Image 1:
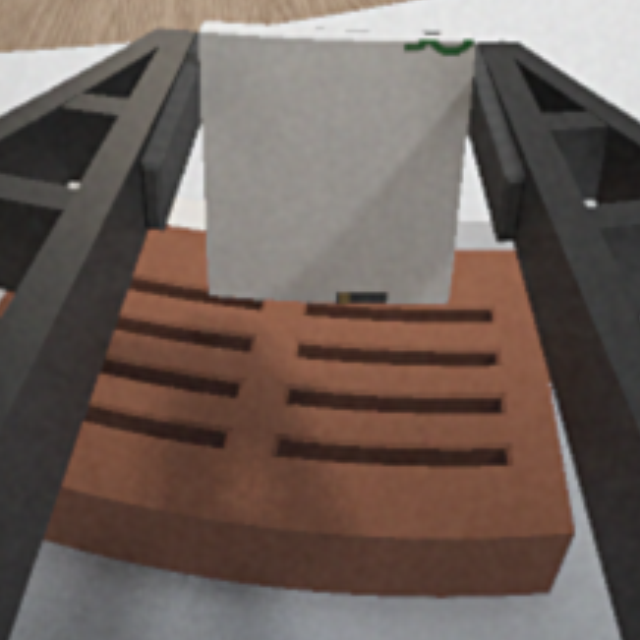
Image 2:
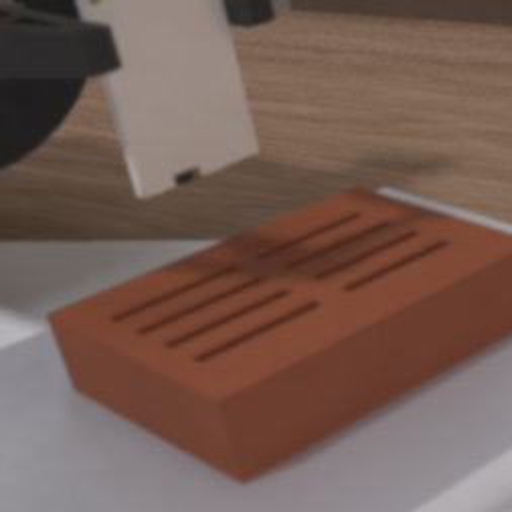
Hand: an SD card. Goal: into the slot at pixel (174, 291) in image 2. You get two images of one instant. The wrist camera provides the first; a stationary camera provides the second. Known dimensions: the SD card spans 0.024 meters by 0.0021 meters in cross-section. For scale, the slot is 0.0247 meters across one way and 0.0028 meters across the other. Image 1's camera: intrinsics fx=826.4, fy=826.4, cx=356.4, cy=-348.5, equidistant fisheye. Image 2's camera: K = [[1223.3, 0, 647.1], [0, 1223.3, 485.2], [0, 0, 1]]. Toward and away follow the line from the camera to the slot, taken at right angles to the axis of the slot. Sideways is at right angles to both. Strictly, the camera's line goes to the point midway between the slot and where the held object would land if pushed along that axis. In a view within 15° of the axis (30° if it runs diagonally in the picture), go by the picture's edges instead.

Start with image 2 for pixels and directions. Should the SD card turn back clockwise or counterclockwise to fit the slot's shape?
clockwise
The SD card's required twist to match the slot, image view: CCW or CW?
CW
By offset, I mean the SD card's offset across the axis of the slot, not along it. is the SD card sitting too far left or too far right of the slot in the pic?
too far right
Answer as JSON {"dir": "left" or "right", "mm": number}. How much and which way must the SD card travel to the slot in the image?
{"dir": "left", "mm": 9.7}
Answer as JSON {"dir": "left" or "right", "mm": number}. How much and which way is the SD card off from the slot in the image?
{"dir": "right", "mm": 9.7}
